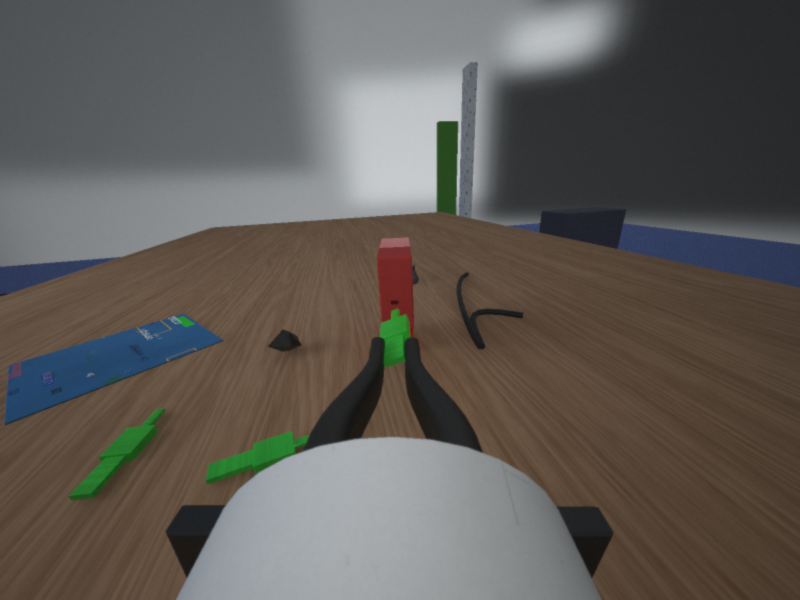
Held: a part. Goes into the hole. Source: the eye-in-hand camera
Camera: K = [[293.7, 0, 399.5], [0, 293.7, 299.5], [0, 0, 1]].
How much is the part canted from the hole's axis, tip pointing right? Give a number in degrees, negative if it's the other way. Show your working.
Tip at (395, 311)
50 mm back along its center line: (394, 356)
If it were straight, that would be at (394, 356)
The difference has a component of 0.0 px right
At about 2.27 px/mm, that's 0.0 / 2.27 = 0.0 mm
Its tail end leans asin(0.0 / 50) = 0° that way
So: 0

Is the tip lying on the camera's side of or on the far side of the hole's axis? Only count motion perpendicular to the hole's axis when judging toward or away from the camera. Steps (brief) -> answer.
Tip at (395, 311), hole at (394, 302)
Gap along the axis ≈ 10.9 mm
Pushed straight in, it lands at (395, 304)
Its miss has a component of 1.9 px away from the camera
Scale that way ≈ 1.47 px/mm
Offset = 1.9 / 1.47 = 1.3 mm
So: Far side
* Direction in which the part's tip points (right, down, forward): [-0.01, -0.36, 0.93]
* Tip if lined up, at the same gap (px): (394, 309)
